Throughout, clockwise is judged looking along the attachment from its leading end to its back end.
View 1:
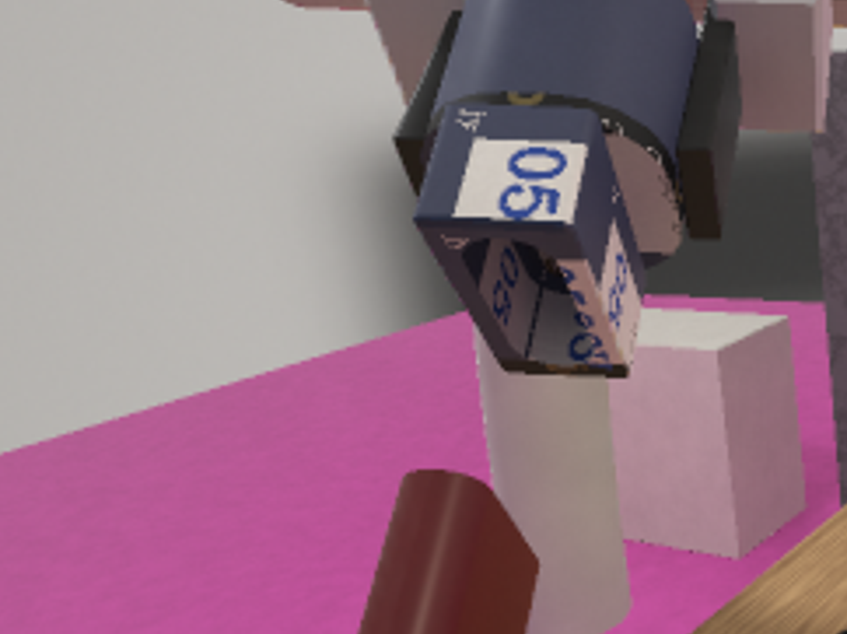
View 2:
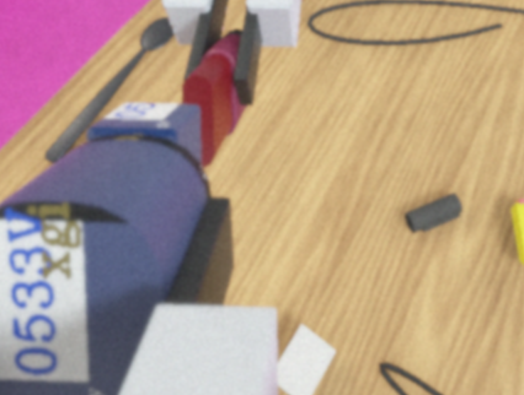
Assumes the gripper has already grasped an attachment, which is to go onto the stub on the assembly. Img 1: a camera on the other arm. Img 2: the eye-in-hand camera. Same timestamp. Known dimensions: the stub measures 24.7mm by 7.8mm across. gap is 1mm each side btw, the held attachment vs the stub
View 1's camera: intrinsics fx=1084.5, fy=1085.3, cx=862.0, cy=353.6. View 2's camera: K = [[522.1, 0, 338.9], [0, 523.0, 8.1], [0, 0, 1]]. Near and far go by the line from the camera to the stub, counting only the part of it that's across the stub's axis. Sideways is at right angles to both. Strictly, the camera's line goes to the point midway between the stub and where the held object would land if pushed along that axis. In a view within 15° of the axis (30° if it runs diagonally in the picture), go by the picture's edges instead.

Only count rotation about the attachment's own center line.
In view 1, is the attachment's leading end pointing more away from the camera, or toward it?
toward
